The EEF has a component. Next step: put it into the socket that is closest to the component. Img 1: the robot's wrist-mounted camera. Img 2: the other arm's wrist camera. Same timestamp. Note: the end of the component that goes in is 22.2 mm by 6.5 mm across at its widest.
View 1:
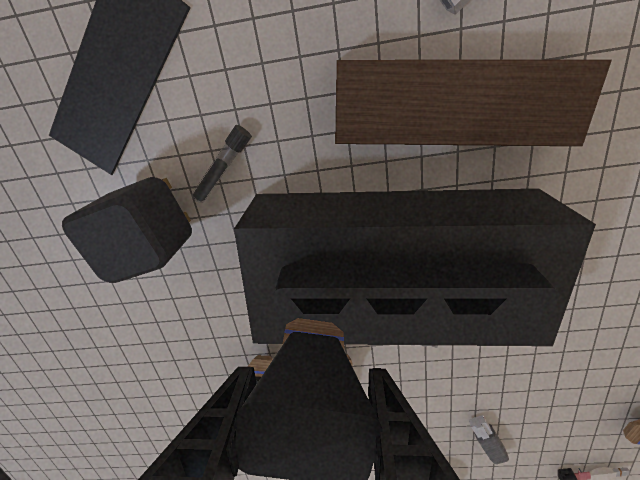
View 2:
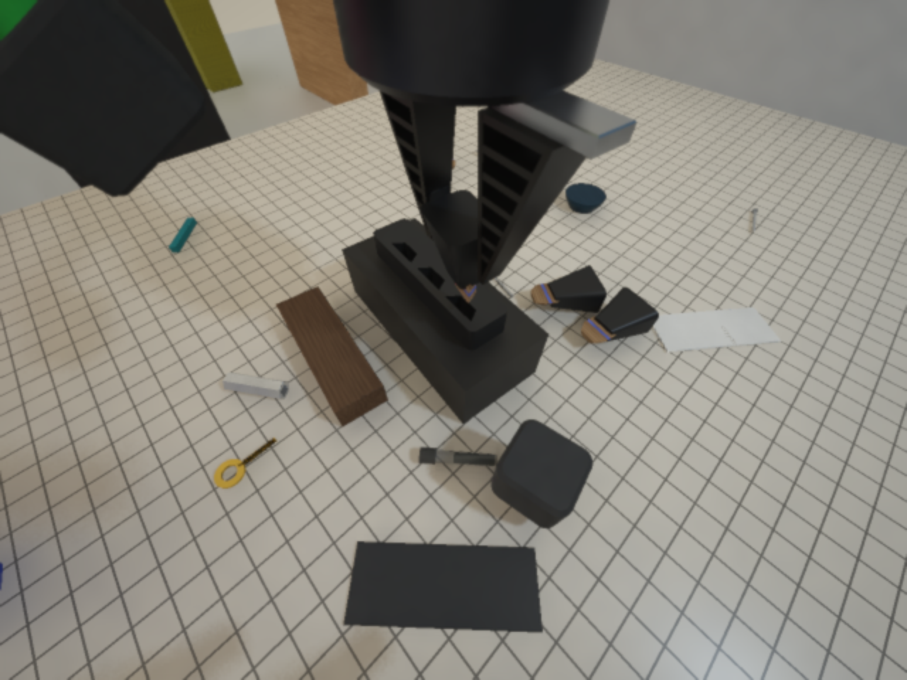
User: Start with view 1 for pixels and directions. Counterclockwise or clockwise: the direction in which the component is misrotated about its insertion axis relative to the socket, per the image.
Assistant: clockwise

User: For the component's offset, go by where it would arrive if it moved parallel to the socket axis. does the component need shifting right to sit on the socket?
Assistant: yes

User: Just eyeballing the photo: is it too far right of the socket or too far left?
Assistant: It's too far left.

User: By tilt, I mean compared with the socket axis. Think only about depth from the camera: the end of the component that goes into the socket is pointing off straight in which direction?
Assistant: Away from the camera

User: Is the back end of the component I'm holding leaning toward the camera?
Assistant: Yes.
